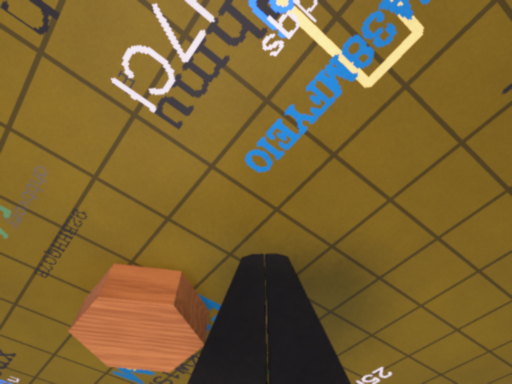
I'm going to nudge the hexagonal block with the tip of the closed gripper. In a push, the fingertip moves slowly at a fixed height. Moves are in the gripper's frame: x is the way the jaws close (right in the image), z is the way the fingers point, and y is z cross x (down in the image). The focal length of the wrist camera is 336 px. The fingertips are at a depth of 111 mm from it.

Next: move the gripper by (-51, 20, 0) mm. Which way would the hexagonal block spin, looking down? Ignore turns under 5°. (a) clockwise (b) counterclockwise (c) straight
b

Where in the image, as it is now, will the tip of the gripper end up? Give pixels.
(127, 301)

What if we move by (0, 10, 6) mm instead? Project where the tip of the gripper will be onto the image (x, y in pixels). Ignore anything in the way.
(265, 267)
